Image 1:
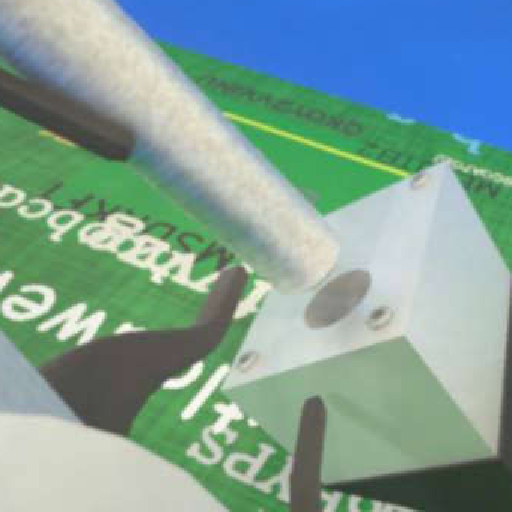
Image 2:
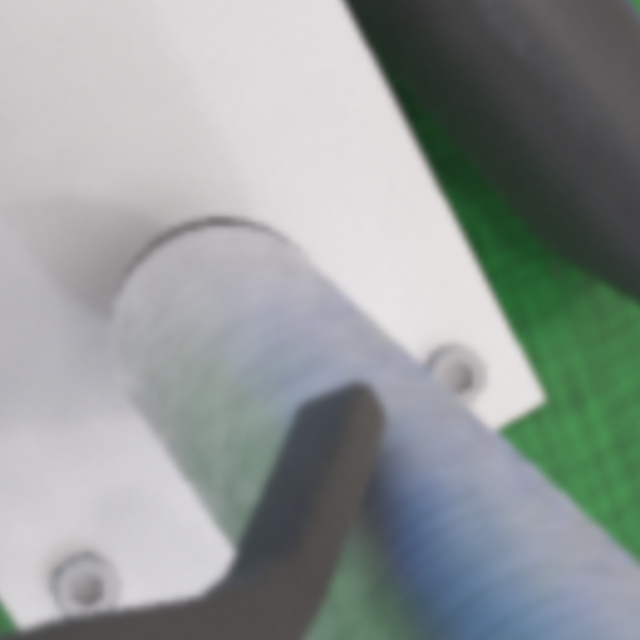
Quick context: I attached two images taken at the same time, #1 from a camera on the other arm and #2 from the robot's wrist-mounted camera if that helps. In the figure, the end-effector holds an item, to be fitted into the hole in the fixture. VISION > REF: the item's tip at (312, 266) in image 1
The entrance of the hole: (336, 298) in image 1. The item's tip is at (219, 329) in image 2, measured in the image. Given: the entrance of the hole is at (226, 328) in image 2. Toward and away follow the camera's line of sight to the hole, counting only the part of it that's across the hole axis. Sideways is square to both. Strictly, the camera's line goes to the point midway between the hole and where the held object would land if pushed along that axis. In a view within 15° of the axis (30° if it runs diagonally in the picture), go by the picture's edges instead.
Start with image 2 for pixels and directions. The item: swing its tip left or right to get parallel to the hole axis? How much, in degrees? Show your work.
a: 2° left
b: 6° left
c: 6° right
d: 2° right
Tip at (219, 329)
30 mm back along its center line: (366, 498)
If it were straight, that would be at (308, 408)
The difference has a component of 54.6 px right
At about 17.97 px/mm, that's 54.6 / 17.97 = 3.0 mm
Its tail end leans asin(3.0 / 30) = 6° that way, so its tip points left
Answer: c

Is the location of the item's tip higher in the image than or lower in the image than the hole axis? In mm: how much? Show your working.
Tip at (219, 329), hole at (226, 328)
Gap along the axis ≈ 7.5 mm
Pushed straight in, it lands at (203, 314)
Its miss has a component of 15.2 px toward the top of the picture
Scale that way ≈ 13.75 px/mm
Offset = 15.2 / 13.75 = 1.1 mm
Answer: higher, 1.1 mm

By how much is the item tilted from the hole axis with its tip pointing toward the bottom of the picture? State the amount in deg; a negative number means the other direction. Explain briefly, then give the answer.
Tip at (219, 329)
30 mm back along its center line: (366, 498)
If it were straight, that would be at (308, 408)
The difference has a component of 97.7 px toward the bottom of the picture
At about 17.58 px/mm, that's 97.7 / 17.58 = 5.6 mm
Its tail end leans asin(5.6 / 30) = 11° that way, so its tip points toward the top of the picture
Answer: -11
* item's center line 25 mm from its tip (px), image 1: (214, 175)
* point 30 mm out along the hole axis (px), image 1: (233, 171)
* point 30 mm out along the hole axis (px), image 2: (309, 401)
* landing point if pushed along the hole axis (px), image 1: (335, 293)

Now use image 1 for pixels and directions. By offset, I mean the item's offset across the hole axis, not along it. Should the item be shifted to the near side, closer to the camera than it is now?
Yes
